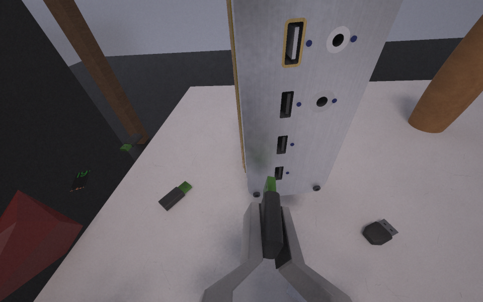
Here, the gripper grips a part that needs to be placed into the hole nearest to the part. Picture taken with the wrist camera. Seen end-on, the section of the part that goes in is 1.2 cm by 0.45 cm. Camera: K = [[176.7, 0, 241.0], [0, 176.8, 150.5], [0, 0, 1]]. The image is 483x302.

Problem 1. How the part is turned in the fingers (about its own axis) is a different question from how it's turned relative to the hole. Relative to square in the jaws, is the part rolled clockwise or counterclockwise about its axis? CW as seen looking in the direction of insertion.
Counterclockwise
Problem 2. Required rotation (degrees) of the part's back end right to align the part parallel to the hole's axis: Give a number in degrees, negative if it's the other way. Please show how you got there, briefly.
Leading end at (269, 183)
30 mm back along its center line: (270, 233)
If it were straight, that would be at (281, 237)
The difference has a component of 9.7 px left
At about 2.25 px/mm, that's 9.7 / 2.25 = 4.3 mm
Its back end leans asin(4.3 / 30) = 8° that way, so its leading end points right
Final answer: 8
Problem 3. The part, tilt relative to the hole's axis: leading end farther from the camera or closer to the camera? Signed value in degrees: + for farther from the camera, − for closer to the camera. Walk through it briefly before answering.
If it were straight, the part would be seen about 55° from end-on
It's seen about 46° from end-on
Its back end leans 55 - 46 = 9° closer to the camera, so its leading end points farther from the camera
Final answer: 9
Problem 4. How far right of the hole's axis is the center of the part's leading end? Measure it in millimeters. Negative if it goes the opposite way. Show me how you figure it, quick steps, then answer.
Leading end at (269, 183), hole at (278, 173)
Gap along the axis ≈ 6.6 mm
Pushed straight in, it lands at (267, 174)
Its miss has a component of 11.6 px left
Scale that way ≈ 1.67 px/mm
Offset = 11.6 / 1.67 = 6.9 mm
Final answer: -6.9
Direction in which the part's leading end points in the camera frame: [0.11, -0.58, 0.80]
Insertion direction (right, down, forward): [-0.08, -0.68, 0.73]
